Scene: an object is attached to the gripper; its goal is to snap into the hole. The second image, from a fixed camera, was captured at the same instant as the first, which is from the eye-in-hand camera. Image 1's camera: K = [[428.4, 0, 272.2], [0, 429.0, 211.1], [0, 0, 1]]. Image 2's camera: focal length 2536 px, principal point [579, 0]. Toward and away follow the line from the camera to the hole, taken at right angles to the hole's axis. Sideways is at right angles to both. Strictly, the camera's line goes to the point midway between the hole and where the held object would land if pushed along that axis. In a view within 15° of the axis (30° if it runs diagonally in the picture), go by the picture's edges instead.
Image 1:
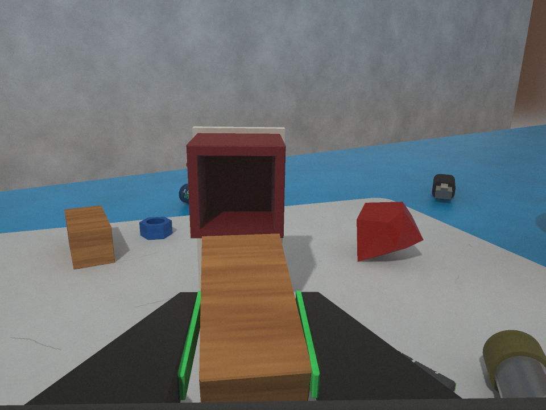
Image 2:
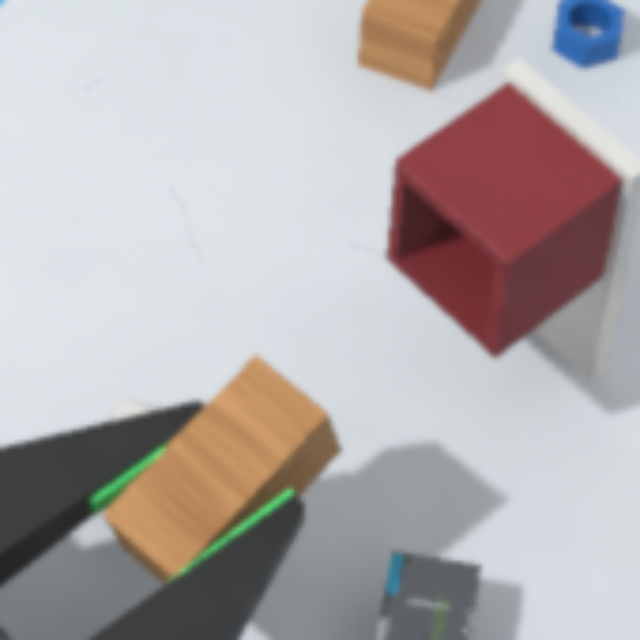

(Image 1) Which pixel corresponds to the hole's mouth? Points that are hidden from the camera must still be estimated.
[236, 193]
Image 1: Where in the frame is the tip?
[240, 264]
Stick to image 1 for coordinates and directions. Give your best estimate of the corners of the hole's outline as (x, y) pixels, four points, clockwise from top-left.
[196, 155], [275, 156], [274, 229], [199, 229]
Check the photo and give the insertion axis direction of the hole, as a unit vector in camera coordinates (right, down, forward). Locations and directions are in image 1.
[-0.05, -0.30, 0.95]
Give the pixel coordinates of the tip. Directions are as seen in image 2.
[299, 402]
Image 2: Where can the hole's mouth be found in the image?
[444, 261]
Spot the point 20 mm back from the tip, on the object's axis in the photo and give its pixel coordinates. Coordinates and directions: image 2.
[227, 479]
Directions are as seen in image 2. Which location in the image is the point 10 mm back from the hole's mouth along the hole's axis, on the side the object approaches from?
[407, 288]
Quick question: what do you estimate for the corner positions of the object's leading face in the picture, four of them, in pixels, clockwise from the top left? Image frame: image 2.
[255, 353], [328, 412], [343, 450], [272, 392]
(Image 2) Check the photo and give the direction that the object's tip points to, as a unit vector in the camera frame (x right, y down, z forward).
[0.64, -0.67, 0.36]
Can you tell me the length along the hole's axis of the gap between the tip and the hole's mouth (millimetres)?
39.2
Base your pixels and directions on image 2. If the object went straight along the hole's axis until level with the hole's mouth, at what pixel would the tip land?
[449, 292]
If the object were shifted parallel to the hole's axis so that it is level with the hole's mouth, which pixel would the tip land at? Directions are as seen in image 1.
[243, 217]
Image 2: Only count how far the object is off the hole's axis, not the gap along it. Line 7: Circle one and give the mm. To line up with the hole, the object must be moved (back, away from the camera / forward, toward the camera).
Forward, toward the camera, 6.6 mm
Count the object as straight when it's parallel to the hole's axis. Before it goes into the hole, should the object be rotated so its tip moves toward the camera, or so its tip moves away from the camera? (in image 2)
It should be rotated so its tip moves away from the camera.
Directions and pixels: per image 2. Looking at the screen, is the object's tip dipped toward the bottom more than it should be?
No
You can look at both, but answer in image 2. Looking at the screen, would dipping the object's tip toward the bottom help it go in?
Yes
